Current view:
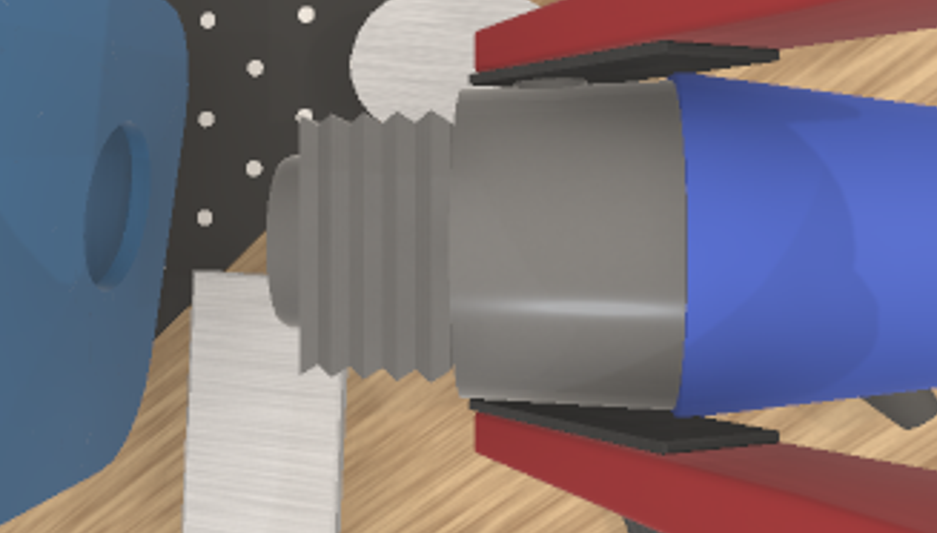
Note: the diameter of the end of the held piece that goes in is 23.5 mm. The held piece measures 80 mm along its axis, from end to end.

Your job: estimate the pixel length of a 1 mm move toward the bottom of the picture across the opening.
6.6
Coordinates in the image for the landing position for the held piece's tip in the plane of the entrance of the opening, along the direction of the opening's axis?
(104, 212)
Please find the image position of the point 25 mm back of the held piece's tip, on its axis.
(479, 243)
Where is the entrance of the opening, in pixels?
(119, 206)
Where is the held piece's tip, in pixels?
(285, 241)
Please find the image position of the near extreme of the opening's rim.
(86, 201)
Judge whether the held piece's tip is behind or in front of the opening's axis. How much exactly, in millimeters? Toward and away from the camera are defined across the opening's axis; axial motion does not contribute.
6 mm in front
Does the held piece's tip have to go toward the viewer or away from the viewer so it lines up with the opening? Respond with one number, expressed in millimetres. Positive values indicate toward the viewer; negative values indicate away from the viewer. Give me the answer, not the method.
-6
